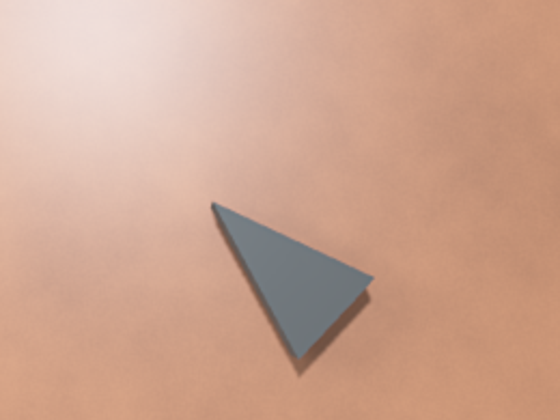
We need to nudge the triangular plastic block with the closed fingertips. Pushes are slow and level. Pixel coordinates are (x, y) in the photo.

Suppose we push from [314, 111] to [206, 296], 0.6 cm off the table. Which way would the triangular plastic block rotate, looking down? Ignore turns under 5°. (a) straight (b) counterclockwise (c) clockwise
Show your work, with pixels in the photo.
In the photo, it goes mostly down.
The center of mass is at [291, 279].
The push's line passes left of the center of mass.
Pushing down, left of the center of mass, turns it counterclockwise.
Answer: b
